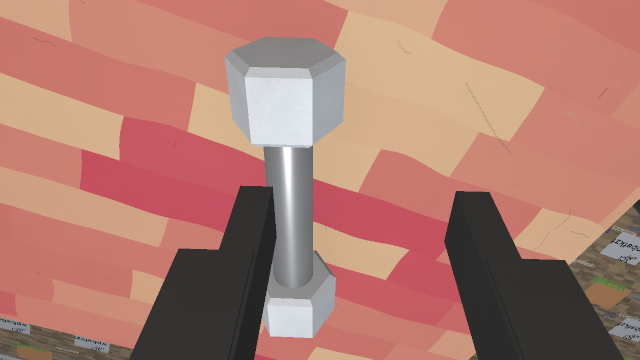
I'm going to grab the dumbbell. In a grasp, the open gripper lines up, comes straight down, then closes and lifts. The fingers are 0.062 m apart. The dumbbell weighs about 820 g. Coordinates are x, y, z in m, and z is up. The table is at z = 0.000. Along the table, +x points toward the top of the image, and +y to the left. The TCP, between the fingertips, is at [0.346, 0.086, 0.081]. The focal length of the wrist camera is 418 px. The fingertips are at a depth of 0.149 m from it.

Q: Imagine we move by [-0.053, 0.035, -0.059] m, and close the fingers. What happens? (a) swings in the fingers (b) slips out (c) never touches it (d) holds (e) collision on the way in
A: d

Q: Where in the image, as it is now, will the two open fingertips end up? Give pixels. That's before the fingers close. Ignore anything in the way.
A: [231, 215] and [343, 218]

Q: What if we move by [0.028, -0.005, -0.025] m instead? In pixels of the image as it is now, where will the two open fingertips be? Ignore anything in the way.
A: [291, 108] and [461, 111]

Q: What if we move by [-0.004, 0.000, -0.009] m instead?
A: [278, 204] and [441, 209]
